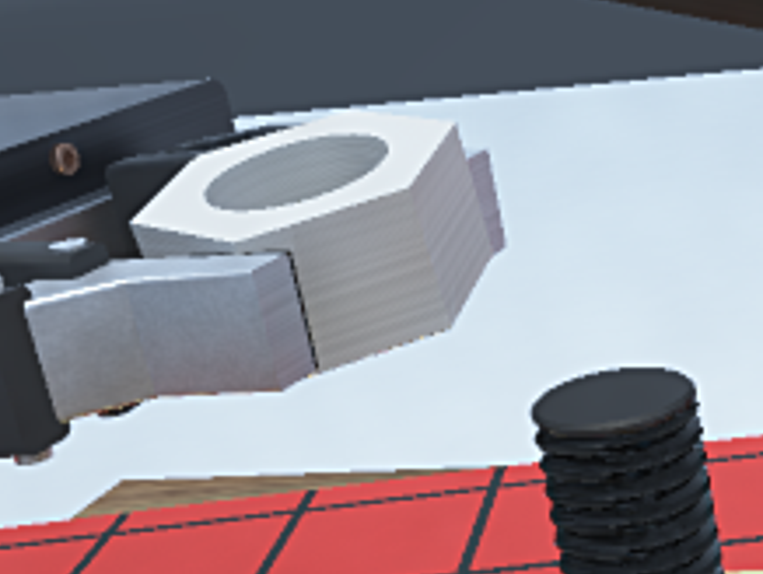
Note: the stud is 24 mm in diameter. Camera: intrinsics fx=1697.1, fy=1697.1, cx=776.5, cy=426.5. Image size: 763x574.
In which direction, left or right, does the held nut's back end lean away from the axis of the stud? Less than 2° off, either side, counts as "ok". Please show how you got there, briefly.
Leading end at [343, 306]
20 mm back along its center line: [297, 173]
If it were straight, that would be at [310, 165]
The difference has a component of 12.7 px left
At about 7.66 px/mm, that's 12.7 / 7.66 = 1.7 mm
Its back end leans asin(1.7 / 20) = 5° that way, so its leading end points right
Answer: Left

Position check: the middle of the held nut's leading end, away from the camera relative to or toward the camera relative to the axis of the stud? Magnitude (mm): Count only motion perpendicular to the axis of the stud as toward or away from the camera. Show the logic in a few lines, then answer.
Leading end at [343, 306], stud at [612, 394]
Gap along the axis ≈ 15.4 mm
Pushed straight on, it lands at [366, 408]
Its miss has a component of 32.7 px away from the camera
Scale that way ≈ 2.29 px/mm
Offset = 32.7 / 2.29 = 14.3 mm
Answer: Away, 14.3 mm

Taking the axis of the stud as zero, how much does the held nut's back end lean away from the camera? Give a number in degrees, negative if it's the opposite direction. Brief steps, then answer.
If it were straight, the held nut would be seen about 75° from end-on
It's seen about 67° from end-on
Its back end leans 75 - 67 = 8° toward the camera, so its leading end points away from the camera
Answer: -8

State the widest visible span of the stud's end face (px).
158 px

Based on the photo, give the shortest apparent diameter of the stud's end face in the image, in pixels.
52 px

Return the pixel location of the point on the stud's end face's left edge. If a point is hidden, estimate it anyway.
[534, 409]

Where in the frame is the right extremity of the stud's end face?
[689, 379]

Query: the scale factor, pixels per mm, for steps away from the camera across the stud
2.4

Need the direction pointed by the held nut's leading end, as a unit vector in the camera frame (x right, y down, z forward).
[0.17, 0.85, 0.50]
